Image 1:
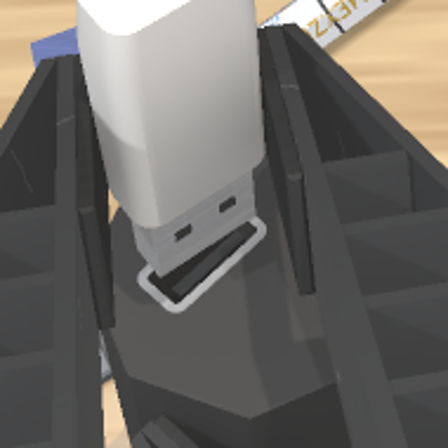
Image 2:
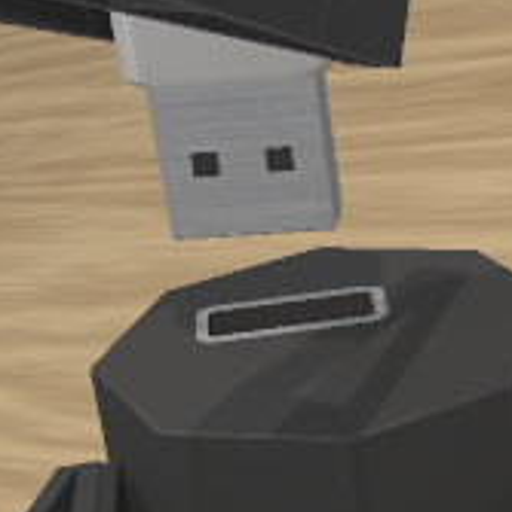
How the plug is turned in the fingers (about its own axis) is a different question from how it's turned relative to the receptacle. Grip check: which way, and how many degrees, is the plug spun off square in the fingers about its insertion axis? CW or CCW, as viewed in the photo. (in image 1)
CCW 27°

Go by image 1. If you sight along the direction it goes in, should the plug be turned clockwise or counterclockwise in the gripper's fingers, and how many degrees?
Clockwise, 27 degrees

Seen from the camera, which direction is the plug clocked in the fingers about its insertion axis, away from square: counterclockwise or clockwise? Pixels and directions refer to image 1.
counterclockwise

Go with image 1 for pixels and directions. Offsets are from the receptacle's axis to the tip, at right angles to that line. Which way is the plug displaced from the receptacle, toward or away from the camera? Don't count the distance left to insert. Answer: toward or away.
toward

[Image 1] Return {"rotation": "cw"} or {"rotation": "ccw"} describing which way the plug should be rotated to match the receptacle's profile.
{"rotation": "ccw"}

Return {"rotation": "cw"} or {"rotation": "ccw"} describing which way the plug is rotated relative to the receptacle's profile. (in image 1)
{"rotation": "cw"}
